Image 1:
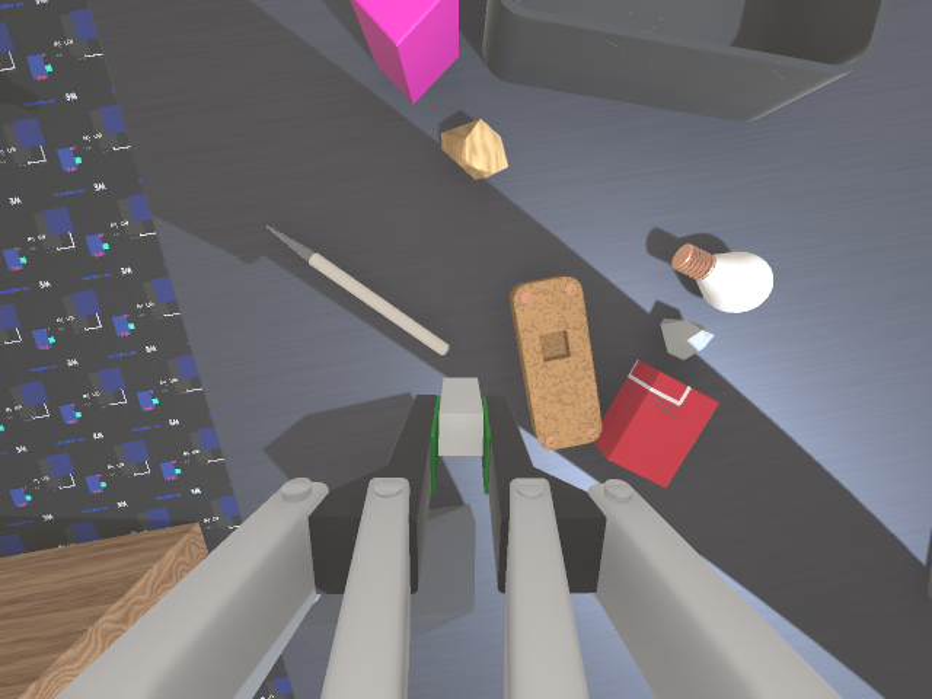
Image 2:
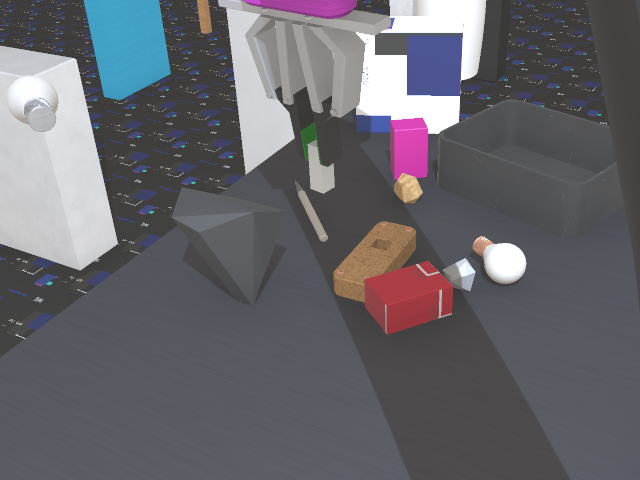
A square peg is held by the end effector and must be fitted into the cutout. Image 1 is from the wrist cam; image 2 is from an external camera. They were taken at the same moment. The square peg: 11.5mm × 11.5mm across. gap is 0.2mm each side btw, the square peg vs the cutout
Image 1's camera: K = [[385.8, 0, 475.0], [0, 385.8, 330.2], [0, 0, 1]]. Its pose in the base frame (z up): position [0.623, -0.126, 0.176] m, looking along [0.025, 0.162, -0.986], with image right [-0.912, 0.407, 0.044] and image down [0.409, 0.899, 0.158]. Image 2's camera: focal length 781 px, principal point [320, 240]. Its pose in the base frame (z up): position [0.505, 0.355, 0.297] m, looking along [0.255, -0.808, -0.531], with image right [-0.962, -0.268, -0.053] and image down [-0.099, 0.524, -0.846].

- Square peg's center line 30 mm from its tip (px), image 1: [460, 430]
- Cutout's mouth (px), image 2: [381, 243]
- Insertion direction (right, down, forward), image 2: [0.05, 0.85, 0.53]
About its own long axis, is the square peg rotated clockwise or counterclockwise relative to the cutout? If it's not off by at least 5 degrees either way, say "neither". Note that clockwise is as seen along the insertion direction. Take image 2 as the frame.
Clockwise
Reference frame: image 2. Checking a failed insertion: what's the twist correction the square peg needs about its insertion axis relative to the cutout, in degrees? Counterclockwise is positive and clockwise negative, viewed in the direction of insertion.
12°
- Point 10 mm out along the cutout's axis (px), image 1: [561, 351]
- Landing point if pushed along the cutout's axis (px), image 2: [325, 231]
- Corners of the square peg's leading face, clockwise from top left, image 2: [310, 188], [321, 182], [334, 186], [323, 193]
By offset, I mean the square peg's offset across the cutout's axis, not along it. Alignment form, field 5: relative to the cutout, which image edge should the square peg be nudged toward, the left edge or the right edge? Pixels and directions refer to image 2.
Right edge
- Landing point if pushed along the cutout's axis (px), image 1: [459, 368]
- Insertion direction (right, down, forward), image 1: [-0.04, -0.16, 0.99]
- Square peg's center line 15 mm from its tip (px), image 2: [321, 167]
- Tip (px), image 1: [460, 394]
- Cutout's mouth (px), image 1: [555, 346]
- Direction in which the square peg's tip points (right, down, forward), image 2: [0.05, 0.85, 0.53]
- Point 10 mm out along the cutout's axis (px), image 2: [381, 231]
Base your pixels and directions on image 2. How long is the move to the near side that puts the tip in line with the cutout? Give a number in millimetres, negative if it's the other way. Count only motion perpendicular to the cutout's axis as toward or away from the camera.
18.6
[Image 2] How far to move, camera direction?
18.6 mm toward the camera.
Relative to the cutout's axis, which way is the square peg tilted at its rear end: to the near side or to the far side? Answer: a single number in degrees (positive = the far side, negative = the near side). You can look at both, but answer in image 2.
0
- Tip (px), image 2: [322, 187]
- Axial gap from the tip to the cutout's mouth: 34.4 mm
